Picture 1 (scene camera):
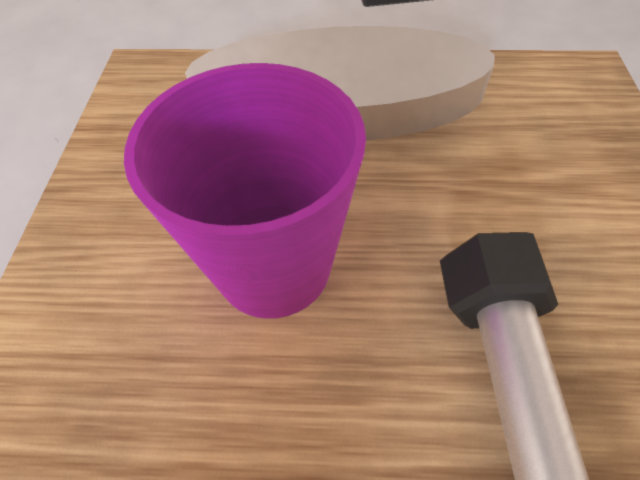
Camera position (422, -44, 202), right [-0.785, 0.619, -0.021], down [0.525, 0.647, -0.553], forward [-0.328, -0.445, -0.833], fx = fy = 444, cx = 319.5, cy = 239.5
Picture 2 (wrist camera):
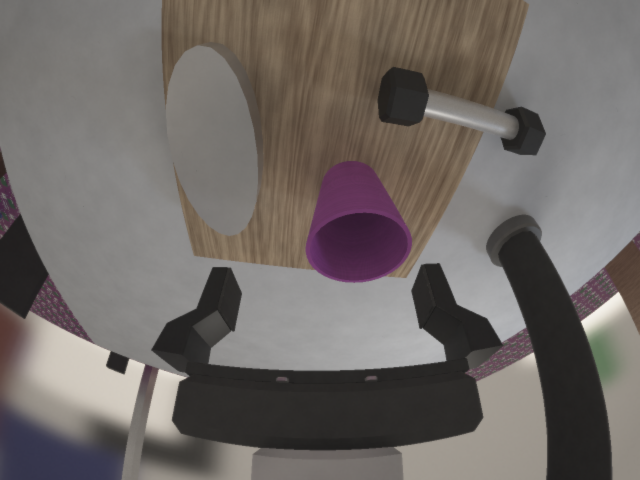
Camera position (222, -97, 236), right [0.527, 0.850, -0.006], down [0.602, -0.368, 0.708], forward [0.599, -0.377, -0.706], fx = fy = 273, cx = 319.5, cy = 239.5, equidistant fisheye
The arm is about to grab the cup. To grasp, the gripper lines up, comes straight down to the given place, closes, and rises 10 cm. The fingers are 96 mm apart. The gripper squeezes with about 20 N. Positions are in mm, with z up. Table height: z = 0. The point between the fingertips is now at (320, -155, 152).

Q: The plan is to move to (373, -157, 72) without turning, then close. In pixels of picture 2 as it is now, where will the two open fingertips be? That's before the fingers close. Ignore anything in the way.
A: (298, 237) and (409, 235)

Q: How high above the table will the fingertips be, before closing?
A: 72 mm

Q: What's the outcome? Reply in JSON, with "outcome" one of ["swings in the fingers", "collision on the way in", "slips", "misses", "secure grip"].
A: {"outcome": "secure grip"}
